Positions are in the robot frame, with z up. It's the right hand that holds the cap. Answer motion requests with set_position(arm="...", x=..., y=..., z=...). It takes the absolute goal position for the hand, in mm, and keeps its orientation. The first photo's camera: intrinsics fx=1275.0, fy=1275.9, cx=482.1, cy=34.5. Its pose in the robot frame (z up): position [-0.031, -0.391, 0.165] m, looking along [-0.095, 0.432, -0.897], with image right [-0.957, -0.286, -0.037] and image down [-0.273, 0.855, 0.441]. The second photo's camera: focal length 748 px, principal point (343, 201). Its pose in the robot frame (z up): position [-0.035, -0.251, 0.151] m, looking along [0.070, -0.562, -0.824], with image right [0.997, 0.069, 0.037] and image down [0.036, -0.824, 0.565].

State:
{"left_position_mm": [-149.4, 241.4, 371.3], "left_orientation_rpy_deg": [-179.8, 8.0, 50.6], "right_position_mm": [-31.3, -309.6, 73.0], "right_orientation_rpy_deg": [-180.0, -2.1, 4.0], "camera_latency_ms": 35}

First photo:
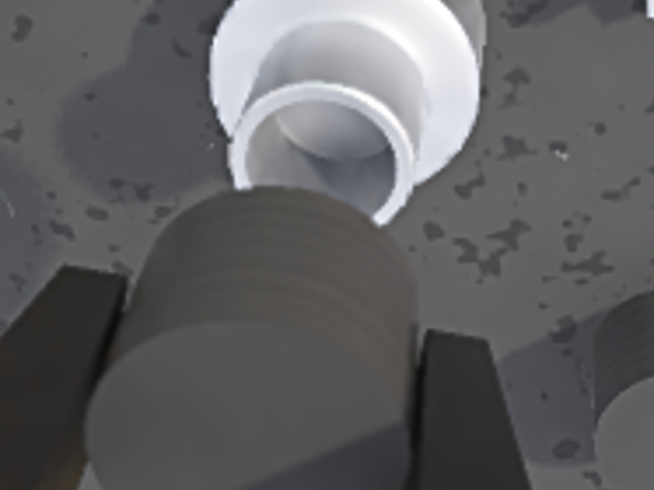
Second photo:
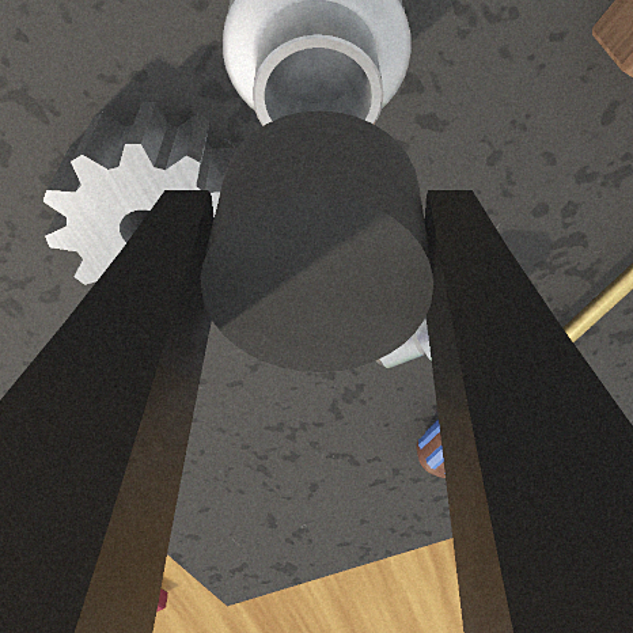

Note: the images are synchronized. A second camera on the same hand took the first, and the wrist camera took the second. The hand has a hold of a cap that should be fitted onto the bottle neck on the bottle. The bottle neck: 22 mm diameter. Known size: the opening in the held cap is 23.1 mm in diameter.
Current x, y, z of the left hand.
[-149.4, 241.4, 371.3]
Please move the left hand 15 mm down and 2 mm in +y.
set_position(arm="left", x=-149.4, y=243.4, z=356.3)
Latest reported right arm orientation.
[-180.0, -2.1, 4.0]
